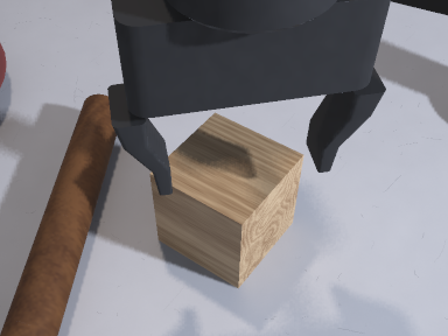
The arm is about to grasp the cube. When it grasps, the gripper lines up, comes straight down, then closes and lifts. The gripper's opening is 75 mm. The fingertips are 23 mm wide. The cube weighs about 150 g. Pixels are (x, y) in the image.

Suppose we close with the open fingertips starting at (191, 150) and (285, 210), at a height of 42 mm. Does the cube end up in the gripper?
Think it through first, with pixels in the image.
Way in: clear.
The fingers overlap it by 21 mm from their tips.
Width at the pads: 65 mm
Once gripped, the pads press on it about 5° from head-on.
Weight: about 150 g
Center of mass: (226, 200), 10 mm horizontally from the middle of where it's gripped
The pads can hold that.
Answer: Yes.
